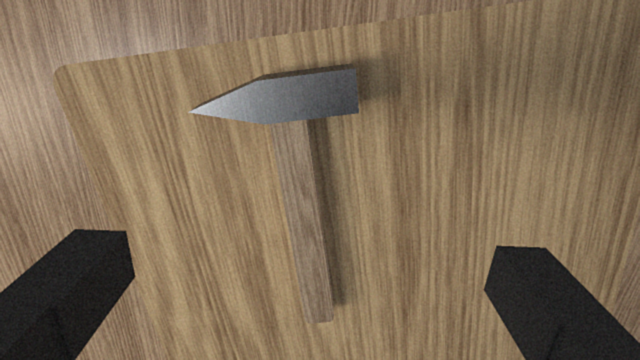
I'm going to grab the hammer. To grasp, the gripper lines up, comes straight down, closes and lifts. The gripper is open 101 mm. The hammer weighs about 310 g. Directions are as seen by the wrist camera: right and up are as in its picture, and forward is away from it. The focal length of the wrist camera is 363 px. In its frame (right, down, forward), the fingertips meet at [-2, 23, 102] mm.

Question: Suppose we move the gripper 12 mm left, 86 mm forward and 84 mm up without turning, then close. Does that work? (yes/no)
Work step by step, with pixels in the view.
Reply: Open fingertips: [194, 58] and [389, 67]
Their height above the table: 13 mm
Way in: clear.
The fingers overlap it by 10 mm from their tips.
They meet a corner or a slope.
That's too steep for friction to hold.
Answer: no
